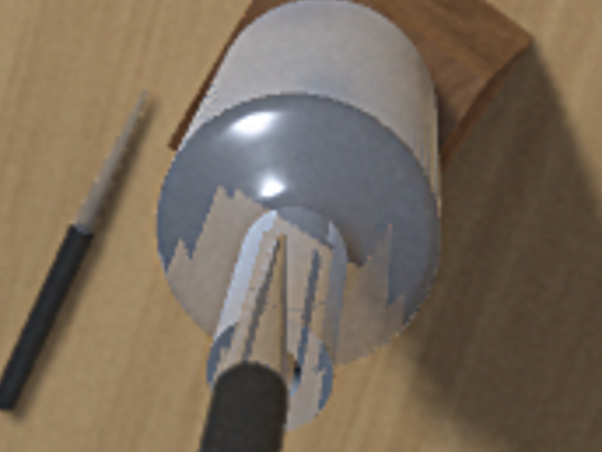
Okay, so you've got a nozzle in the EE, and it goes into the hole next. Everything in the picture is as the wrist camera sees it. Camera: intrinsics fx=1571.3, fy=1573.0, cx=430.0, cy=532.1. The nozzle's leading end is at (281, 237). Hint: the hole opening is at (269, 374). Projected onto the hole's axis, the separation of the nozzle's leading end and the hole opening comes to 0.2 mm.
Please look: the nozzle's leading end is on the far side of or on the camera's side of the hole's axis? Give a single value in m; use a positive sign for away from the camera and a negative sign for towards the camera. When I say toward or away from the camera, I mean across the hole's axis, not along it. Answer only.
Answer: -0.015
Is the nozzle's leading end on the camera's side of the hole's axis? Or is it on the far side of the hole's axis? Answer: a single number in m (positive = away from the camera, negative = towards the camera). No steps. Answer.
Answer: -0.015
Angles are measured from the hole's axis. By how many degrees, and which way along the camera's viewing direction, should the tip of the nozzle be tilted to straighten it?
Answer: 2° away from the camera
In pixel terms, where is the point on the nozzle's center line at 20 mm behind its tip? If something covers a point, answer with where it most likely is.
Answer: (267, 311)
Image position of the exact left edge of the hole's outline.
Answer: (239, 367)
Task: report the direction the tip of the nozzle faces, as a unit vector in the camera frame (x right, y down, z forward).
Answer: [-0.02, -0.51, 0.86]
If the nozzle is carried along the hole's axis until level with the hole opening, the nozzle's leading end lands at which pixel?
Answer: (281, 237)
